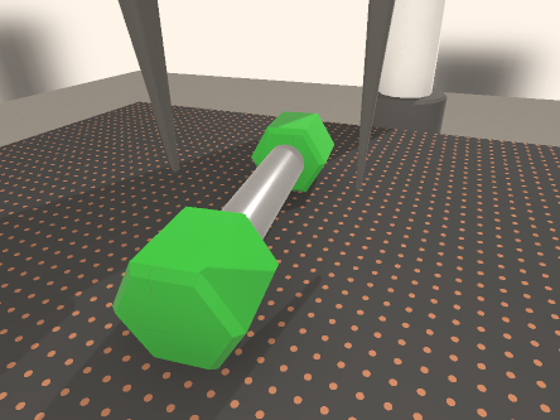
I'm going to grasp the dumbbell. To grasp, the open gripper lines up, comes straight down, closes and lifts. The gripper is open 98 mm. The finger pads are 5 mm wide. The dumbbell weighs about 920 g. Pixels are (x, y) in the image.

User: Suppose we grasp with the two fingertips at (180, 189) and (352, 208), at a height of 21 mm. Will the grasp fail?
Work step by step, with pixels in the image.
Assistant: Way in: clear.
The fingers overlap it by 13 mm from their tips.
Width at the pads: 23 mm
Once gripped, the pads press on it head-on.
Weight: about 920 g
Center of mass: (261, 197), 2 mm horizontally from the middle of where it's gripped
The pads can hold that.
Answer: No
